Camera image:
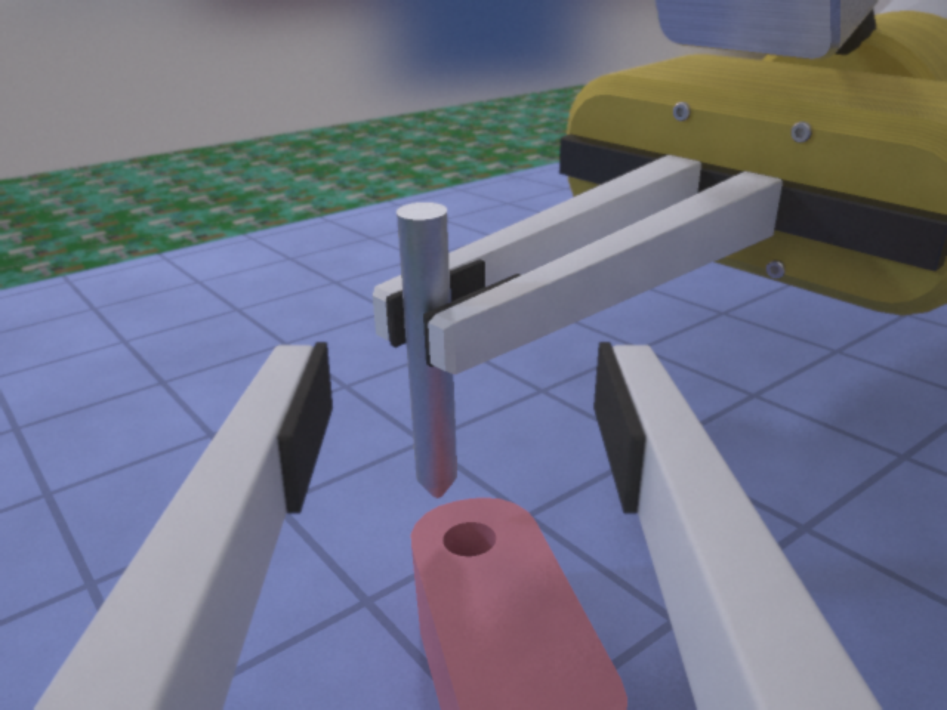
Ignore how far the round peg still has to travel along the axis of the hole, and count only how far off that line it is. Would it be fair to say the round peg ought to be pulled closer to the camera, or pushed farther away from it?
pulled
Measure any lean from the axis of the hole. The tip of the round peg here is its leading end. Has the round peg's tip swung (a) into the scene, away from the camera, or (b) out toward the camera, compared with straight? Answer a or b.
a
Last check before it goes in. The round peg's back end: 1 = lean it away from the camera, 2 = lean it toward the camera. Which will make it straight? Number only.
1
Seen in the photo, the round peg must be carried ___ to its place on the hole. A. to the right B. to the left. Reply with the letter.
A
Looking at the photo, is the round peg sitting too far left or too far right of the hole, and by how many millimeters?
Too far left, 6 mm
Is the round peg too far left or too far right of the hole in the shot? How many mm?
Left, 6 mm
